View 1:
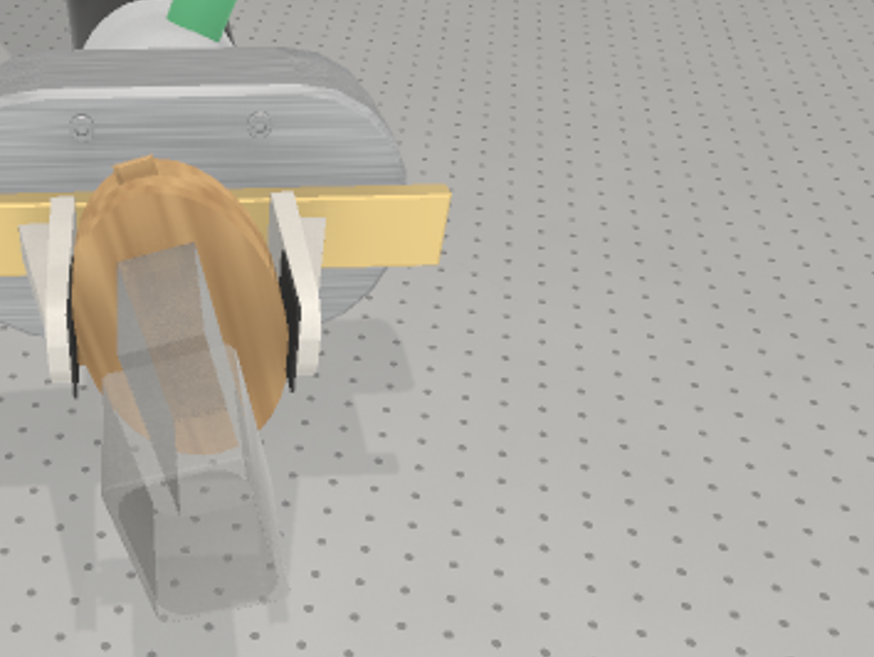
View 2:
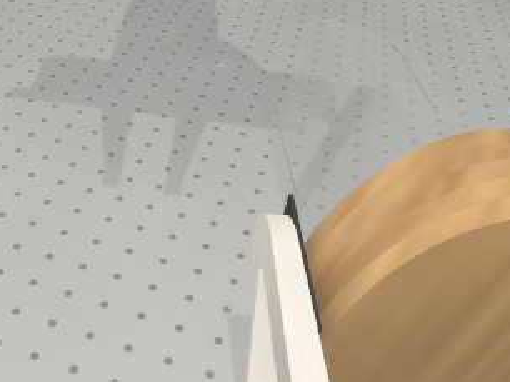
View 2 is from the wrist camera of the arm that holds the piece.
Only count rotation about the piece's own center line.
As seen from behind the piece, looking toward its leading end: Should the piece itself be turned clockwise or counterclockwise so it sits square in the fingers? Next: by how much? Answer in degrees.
Counterclockwise, 15 degrees
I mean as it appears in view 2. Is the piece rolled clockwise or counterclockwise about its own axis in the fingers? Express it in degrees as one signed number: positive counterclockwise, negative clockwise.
-15
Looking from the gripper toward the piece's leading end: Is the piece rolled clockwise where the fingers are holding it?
Yes
